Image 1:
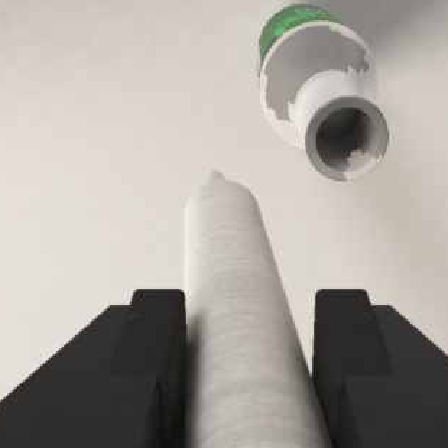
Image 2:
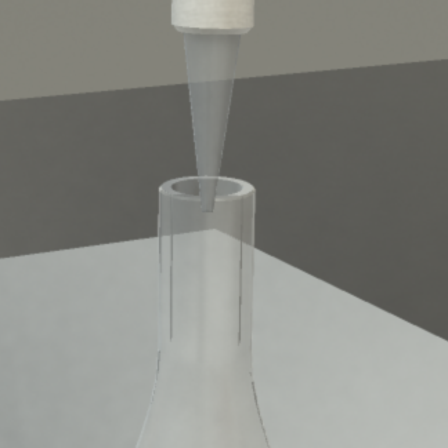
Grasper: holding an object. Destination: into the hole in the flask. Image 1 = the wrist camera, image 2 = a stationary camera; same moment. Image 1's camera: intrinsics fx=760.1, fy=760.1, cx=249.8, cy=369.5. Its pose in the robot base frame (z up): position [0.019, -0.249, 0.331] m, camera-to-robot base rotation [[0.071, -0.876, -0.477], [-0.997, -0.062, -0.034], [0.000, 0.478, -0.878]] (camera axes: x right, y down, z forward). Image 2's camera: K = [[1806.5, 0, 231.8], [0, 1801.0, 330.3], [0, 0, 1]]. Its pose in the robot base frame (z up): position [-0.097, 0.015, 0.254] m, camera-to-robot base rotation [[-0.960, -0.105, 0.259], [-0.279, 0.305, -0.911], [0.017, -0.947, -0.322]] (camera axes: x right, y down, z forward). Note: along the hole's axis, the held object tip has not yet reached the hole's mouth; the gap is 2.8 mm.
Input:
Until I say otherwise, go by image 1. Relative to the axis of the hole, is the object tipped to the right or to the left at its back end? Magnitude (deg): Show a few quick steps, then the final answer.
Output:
Tip at [215, 174]
50 mm back along its center line: [229, 263]
If it were straight, that would be at [201, 265]
The difference has a component of 28.1 px to the right
At about 7.26 px/mm, that's 28.1 / 7.26 = 3.9 mm
Its back end leans asin(3.9 / 50) = 4° that way, so its tip points to the left
=> right, 4 degrees
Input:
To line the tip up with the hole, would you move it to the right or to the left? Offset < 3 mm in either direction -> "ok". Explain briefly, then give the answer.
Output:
Tip at [215, 174], hole at [347, 140]
Gap along the axis ≈ 2.8 mm
Pushed straight in, it lands at [216, 170]
Its miss has a component of 130.3 px to the left
Scale that way ≈ 5.08 px/mm
Offset = 130.3 / 5.08 = 25.6 mm
=> right
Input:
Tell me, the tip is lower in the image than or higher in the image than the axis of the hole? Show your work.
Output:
Tip at [215, 174], hole at [347, 140]
Gap along the axis ≈ 2.8 mm
Pushed straight in, it lands at [216, 170]
Its miss has a component of 30.3 px toward the bottom of the picture
Scale that way ≈ 5.15 px/mm
Offset = 30.3 / 5.15 = 5.9 mm
=> lower
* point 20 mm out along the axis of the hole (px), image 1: [360, 164]
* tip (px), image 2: [207, 211]
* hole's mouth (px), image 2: [207, 187]
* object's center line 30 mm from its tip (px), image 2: [212, 16]
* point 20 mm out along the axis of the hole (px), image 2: [208, 70]
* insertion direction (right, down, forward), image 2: [-0.02, 0.95, 0.32]
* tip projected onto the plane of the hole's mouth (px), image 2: [207, 228]
